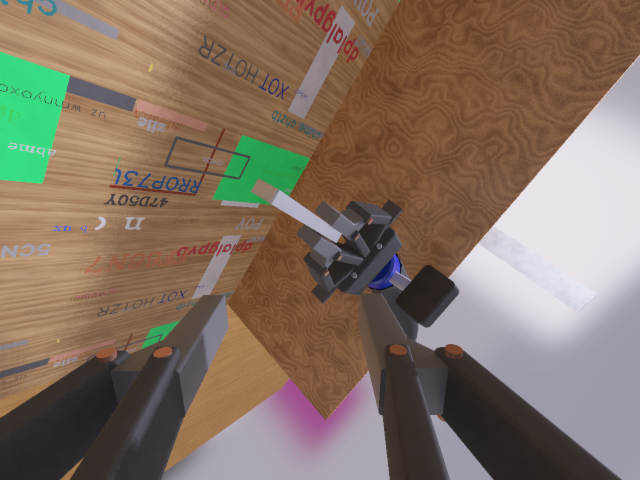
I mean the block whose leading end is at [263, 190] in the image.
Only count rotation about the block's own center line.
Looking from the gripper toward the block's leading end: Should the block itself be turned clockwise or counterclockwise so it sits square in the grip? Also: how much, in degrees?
9° counterclockwise
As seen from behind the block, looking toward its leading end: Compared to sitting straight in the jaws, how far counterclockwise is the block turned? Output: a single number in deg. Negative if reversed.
-9
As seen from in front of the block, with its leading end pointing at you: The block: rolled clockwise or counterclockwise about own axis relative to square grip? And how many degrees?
9° counterclockwise
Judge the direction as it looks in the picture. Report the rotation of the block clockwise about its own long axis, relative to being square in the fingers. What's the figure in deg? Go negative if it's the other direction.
-9
